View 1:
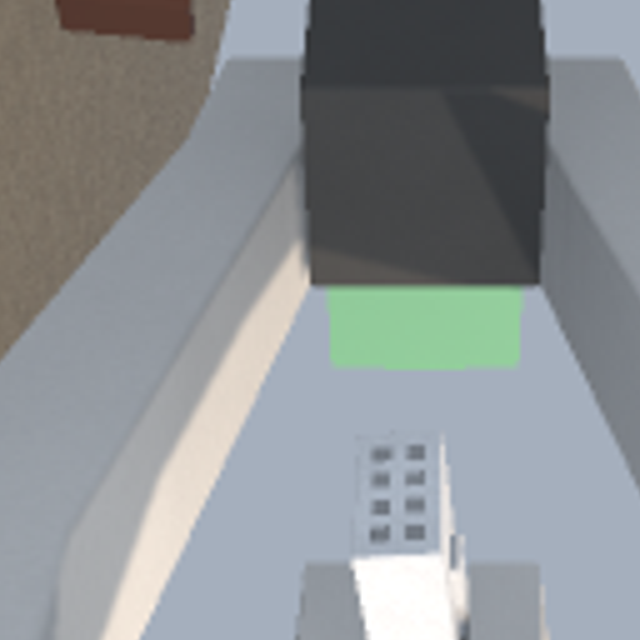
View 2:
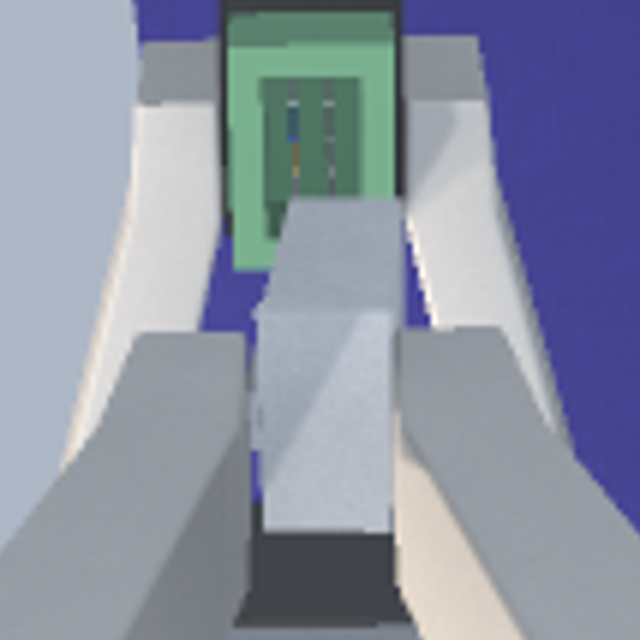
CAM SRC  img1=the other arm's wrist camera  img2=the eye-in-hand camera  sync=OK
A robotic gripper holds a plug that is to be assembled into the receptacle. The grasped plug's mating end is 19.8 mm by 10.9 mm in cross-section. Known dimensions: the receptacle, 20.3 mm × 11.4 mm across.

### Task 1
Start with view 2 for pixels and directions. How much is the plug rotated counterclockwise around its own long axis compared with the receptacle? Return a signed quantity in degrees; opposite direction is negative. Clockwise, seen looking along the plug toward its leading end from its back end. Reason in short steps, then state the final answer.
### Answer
Across its leading end, its midline runs from [292, 290] to [402, 292]
Matched to the receptacle, that would run from [292, 290] to [402, 292]
So it's rolled about 0°
Final answer: 0
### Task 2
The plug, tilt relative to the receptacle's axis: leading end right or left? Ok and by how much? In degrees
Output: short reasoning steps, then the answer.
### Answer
Leading end at [347, 291]
20 mm back along its center line: [333, 377]
If it were straight, that would be at [352, 385]
The difference has a component of 18.7 px left
At about 11.12 px/mm, that's 18.7 / 11.12 = 1.7 mm
Its back end leans asin(1.7 / 20) = 5° that way, so its leading end points right
Final answer: 5° right
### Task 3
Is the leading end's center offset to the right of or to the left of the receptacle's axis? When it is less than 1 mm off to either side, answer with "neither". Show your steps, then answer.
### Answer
Leading end at [347, 291], receptacle at [312, 159]
Gap along the axis ≈ 36.8 mm
Pushed straight in, it lands at [341, 156]
Its miss has a component of 28.8 px right
Scale that way ≈ 8.67 px/mm
Offset = 28.8 / 8.67 = 3.3 mm
Final answer: right
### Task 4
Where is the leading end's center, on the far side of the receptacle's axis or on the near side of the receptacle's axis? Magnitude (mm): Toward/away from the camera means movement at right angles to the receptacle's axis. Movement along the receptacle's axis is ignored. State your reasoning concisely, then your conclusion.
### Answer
View 2: leading end at [347, 291], receptacle at [312, 159]
View 1: leading end at [398, 492], receptacle at [425, 276]
Let g be the gap along the axis, d the offset away from view 2's camera, and s the offset to the right in view 2
s ≈ 3.3 mm
In view 2 it looks 13.2 mm out along the axis: 0.37 g + 0.93 d - 0.02 s = 13.2
In view 1 it looks 26.9 mm out along the axis: 0.74 g + 0.68 d - 0.01 s = 26.9
Solving: g = 36.7 mm, d = -0.3 mm
Final answer: 0.3 mm to the near side
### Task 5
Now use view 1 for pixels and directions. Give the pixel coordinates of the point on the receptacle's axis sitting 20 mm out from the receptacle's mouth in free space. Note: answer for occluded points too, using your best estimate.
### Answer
[425, 402]
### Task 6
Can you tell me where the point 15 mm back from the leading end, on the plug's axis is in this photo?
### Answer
[409, 562]
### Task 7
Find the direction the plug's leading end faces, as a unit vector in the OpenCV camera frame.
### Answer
[-0.08, -0.78, -0.62]
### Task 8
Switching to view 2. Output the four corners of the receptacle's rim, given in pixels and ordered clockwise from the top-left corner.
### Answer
[260, 78], [361, 76], [362, 238], [265, 239]
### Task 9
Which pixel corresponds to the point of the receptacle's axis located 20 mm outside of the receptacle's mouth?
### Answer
[313, 227]
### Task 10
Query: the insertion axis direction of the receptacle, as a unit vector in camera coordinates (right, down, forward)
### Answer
[0.00, -0.46, 0.89]
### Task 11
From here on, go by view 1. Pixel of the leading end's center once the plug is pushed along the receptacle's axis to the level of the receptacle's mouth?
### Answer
[394, 274]
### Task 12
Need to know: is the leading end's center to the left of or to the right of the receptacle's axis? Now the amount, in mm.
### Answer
3.3 mm left
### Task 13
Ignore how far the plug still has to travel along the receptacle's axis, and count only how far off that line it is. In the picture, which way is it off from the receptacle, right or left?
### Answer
left
